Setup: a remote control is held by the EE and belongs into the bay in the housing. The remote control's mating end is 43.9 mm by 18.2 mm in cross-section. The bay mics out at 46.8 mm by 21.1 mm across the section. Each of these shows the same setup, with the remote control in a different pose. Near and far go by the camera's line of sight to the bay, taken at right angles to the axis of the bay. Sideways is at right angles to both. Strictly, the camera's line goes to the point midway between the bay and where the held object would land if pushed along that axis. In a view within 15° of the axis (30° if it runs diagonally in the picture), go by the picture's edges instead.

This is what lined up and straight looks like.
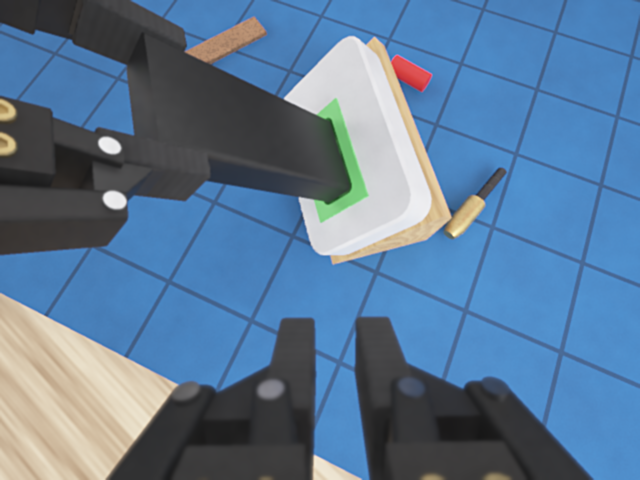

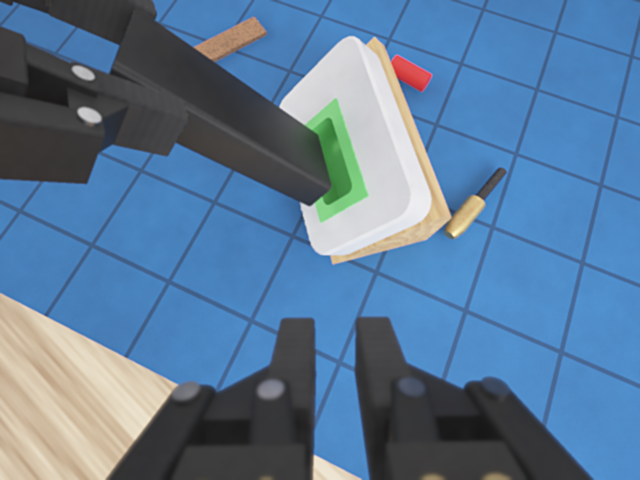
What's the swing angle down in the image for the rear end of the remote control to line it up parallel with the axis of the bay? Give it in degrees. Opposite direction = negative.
12

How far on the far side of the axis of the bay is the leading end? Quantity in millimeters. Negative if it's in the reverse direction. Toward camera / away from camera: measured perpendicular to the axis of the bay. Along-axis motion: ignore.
1.9

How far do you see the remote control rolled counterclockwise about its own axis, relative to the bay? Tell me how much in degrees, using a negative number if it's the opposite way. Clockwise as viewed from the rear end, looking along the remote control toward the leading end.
10

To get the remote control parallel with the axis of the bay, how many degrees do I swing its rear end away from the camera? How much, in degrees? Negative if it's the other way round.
-11

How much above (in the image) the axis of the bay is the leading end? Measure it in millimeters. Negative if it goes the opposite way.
-6.1

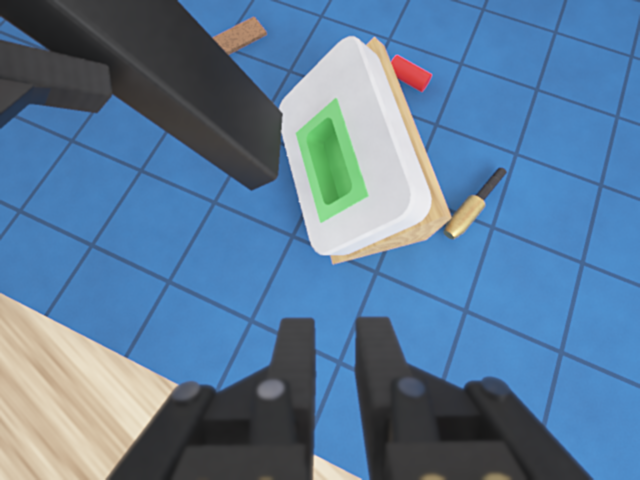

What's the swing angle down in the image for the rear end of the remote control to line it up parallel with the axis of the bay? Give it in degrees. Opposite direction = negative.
22

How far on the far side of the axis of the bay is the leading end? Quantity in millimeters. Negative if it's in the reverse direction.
9.7

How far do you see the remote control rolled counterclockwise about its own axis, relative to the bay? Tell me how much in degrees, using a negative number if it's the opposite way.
-4

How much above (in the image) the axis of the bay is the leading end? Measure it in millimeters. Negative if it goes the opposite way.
-3.8

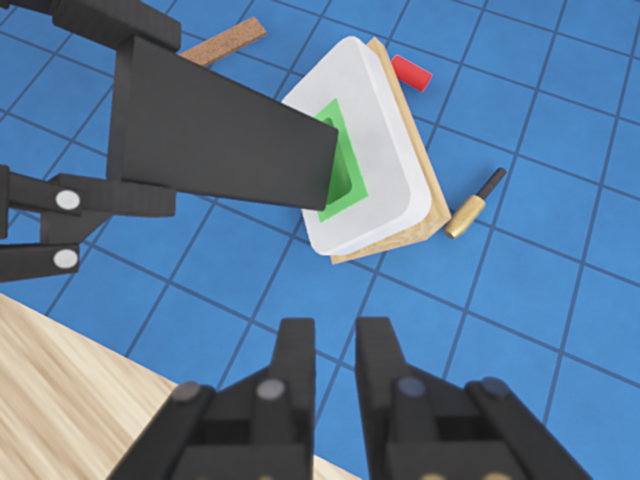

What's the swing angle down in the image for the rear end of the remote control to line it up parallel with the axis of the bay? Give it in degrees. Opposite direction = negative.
0

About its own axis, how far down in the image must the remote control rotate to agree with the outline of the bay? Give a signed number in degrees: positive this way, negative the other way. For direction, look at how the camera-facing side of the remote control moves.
-33

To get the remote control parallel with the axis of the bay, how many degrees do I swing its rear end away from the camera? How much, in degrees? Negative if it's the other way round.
0

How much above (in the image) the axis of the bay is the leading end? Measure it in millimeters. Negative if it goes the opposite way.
-5.6

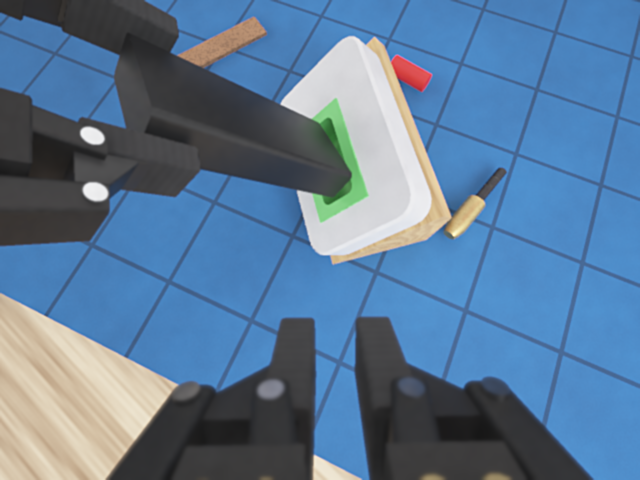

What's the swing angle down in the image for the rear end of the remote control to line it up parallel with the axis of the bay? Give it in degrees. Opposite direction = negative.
1

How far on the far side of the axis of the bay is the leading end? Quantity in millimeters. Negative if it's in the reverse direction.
-0.1

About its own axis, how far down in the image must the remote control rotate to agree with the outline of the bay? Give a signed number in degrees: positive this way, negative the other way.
16

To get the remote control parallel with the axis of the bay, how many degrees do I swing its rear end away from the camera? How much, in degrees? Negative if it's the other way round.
-1

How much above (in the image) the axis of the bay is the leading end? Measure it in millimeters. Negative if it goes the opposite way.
0.6

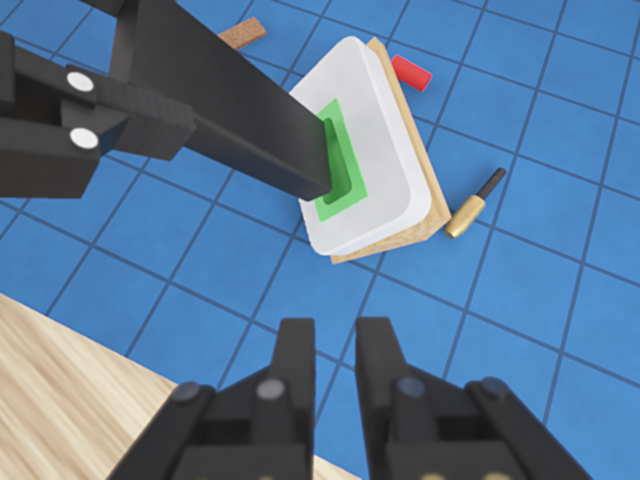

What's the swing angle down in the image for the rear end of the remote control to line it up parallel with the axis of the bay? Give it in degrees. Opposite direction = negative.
11

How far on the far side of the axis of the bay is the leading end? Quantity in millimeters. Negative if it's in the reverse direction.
1.4

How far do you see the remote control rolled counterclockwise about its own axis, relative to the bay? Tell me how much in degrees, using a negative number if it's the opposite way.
-5

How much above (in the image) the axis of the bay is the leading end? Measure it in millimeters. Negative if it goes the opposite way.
-2.0

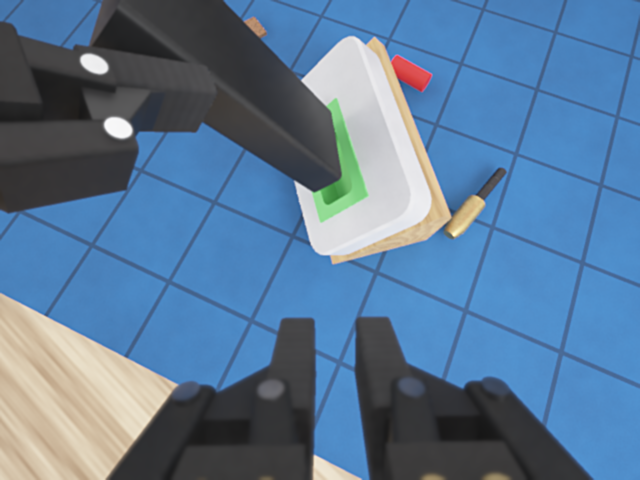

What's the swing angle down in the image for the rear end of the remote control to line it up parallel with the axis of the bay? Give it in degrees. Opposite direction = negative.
15

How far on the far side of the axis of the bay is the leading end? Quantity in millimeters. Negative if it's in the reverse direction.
-7.8

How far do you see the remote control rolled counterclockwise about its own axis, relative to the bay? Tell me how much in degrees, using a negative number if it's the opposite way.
0

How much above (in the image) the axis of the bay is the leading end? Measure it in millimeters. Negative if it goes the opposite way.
4.3

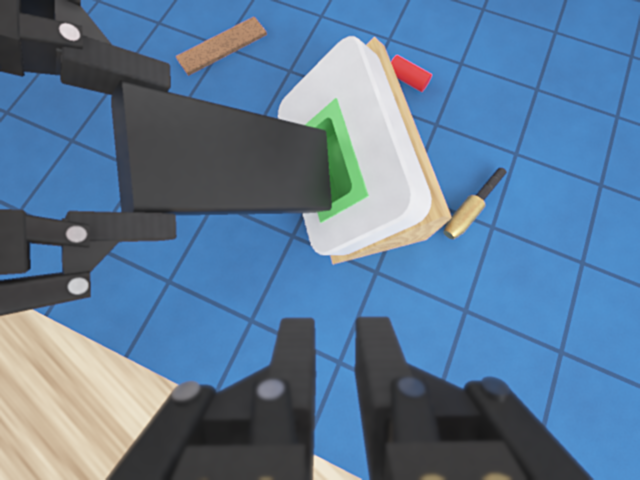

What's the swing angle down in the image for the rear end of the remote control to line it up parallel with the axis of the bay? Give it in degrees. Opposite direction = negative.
-7

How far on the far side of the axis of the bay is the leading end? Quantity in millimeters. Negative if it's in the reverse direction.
2.3

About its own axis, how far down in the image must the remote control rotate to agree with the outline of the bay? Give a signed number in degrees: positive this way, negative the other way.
-19

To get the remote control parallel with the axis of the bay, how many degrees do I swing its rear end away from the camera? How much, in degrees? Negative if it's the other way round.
-2

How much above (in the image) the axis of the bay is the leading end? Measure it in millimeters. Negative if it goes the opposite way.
-7.5
